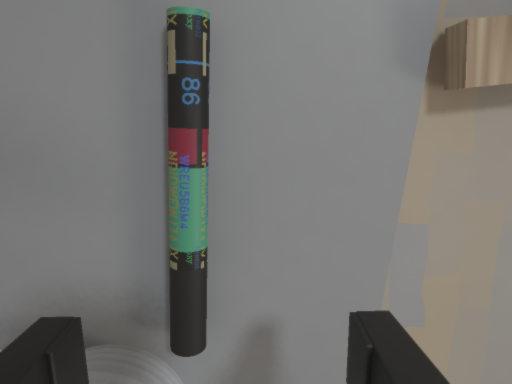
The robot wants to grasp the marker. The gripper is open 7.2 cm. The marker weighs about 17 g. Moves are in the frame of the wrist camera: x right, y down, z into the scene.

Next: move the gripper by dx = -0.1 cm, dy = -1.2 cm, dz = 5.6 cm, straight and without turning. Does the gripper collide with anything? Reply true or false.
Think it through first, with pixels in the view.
Path of the gripper's tip: (217, 349) to (229, 264)
Height above the table: 6.6 cm to 0.9 cm
Nothing is in the way.
Answer: false

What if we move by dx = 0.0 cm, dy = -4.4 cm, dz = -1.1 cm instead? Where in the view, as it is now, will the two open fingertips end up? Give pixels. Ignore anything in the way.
(64, 192) and (358, 188)

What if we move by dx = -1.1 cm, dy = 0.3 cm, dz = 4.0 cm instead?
(106, 315) and (293, 311)
